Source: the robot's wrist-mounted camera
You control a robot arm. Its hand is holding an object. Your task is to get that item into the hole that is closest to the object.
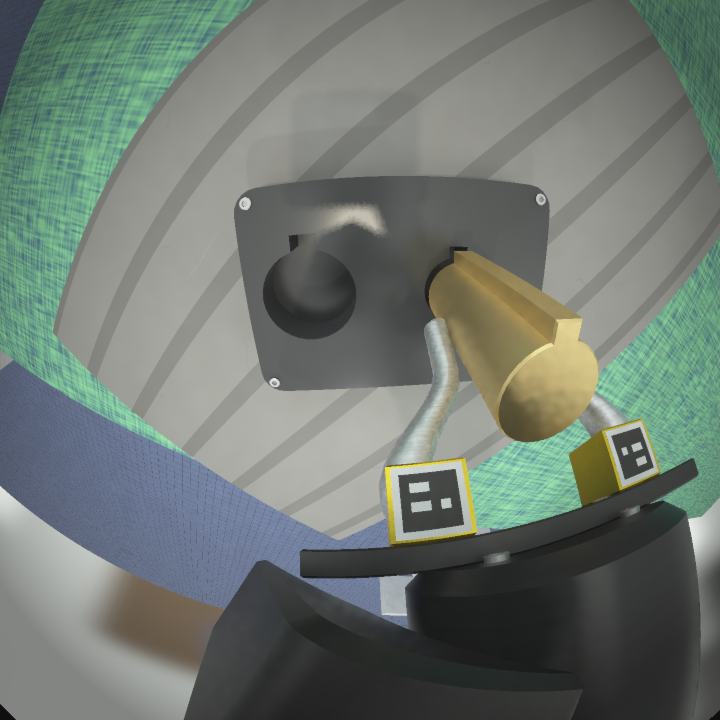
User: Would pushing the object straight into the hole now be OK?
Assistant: Yes. It's lined up and straight, so push it straight in.
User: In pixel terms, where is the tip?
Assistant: [461, 294]
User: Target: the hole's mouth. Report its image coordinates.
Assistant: [456, 289]
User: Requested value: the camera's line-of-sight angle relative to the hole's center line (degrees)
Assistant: 24°
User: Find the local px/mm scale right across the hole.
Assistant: 2.3
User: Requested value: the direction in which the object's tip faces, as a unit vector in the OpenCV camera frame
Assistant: [-0.02, -0.46, 0.89]
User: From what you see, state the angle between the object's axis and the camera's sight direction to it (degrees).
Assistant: 25°
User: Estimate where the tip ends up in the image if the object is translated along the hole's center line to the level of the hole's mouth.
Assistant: [457, 290]
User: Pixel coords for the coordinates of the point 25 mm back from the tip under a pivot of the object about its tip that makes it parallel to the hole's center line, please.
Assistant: [484, 318]
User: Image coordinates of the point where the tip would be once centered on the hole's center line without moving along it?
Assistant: [460, 293]
